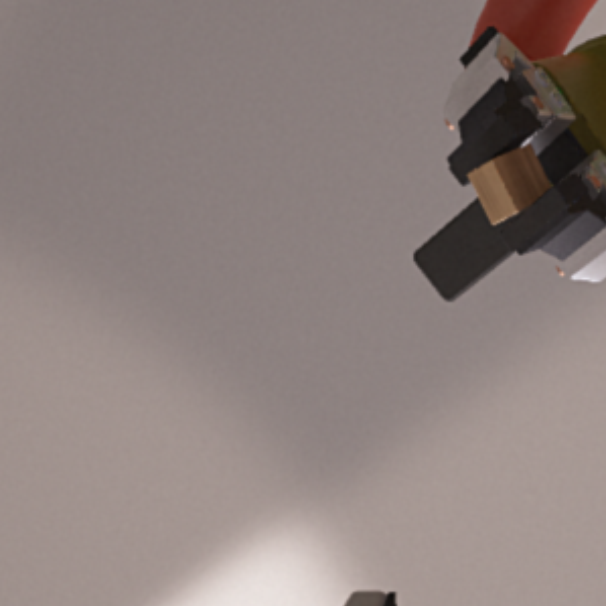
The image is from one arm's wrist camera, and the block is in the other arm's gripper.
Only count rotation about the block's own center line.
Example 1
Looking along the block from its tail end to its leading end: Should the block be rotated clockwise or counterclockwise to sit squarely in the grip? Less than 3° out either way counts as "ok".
clockwise
